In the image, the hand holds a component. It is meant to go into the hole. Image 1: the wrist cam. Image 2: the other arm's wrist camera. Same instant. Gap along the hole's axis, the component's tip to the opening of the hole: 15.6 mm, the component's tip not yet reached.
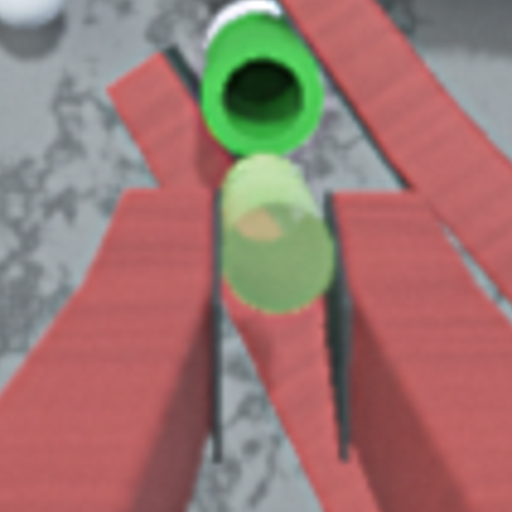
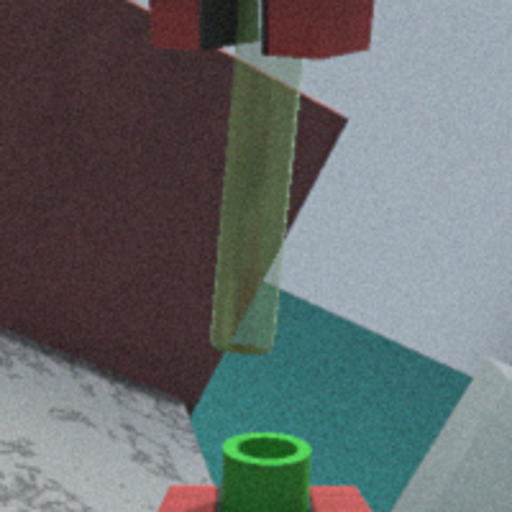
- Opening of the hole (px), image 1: (262,98)
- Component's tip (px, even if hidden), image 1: (264,196)
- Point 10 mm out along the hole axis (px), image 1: (264,114)
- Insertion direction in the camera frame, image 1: [-0.02, -0.19, 0.98]
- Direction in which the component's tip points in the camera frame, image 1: [-0.02, -0.07, 1.00]
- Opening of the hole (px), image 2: (267,448)
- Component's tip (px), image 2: (241,348)
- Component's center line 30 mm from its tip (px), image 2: (264,102)
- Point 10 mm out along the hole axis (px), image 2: (269,378)
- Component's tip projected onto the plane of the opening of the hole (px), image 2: (238,462)
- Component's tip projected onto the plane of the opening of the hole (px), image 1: (261,165)
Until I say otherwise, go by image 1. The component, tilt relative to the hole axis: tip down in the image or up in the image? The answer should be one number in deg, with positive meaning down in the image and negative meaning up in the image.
7
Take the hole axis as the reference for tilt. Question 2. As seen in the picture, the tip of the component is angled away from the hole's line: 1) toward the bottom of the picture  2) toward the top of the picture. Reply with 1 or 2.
1
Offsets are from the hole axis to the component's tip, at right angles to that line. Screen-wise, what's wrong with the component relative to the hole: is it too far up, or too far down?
It's too far down on the screen.
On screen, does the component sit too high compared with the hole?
No
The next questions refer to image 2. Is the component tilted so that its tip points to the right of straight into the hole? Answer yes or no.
no
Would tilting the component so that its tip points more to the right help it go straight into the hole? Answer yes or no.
yes
